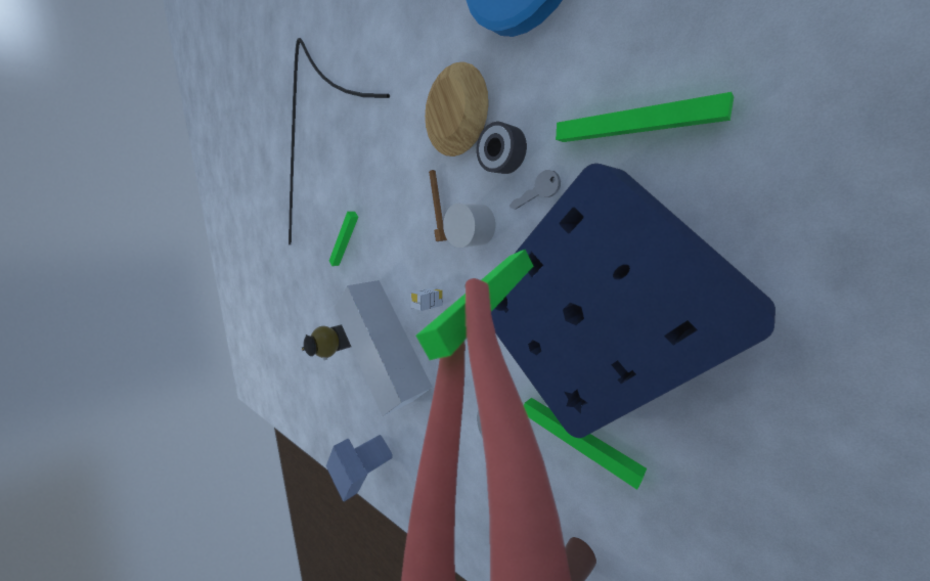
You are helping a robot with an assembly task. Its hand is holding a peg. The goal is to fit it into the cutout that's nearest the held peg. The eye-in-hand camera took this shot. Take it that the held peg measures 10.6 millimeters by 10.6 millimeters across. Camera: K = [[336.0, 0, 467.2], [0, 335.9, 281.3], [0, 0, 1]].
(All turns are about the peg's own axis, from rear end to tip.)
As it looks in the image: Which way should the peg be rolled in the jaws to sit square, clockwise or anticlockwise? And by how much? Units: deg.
25 deg anticlockwise

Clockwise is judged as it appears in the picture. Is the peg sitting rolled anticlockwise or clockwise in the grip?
clockwise
